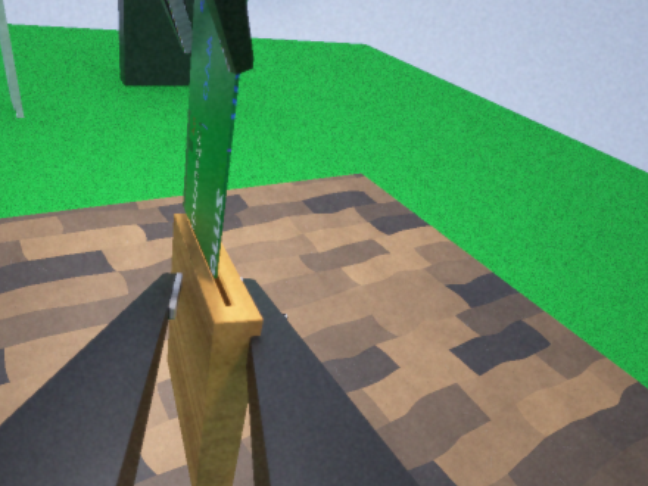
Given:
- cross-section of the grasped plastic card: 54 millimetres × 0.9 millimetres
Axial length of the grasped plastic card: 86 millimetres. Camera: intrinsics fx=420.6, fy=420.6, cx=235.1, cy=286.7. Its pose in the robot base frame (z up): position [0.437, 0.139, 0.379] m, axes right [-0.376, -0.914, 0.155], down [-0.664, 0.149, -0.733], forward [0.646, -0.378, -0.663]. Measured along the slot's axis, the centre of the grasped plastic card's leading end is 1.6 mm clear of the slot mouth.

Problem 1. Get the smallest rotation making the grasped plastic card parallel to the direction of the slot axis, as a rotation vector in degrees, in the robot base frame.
[0, 0, 0]

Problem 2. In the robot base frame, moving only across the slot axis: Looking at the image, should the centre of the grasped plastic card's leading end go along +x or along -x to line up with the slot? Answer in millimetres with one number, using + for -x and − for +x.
9.8

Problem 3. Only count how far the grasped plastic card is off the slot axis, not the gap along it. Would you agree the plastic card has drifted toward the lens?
No

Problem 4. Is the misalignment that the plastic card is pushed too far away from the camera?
Yes

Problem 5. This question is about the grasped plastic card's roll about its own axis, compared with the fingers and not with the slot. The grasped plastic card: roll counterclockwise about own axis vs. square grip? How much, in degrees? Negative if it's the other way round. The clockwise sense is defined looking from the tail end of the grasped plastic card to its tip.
0
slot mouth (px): (207, 255)
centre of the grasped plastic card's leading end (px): (197, 236)
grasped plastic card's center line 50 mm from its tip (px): (210, 63)
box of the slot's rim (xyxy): [189, 220, 232, 303]
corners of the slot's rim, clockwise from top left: (189, 220), (194, 220), (232, 303), (225, 303)
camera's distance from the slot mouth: 13.0 cm
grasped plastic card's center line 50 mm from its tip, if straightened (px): (210, 63)
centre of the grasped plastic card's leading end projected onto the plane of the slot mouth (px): (196, 241)
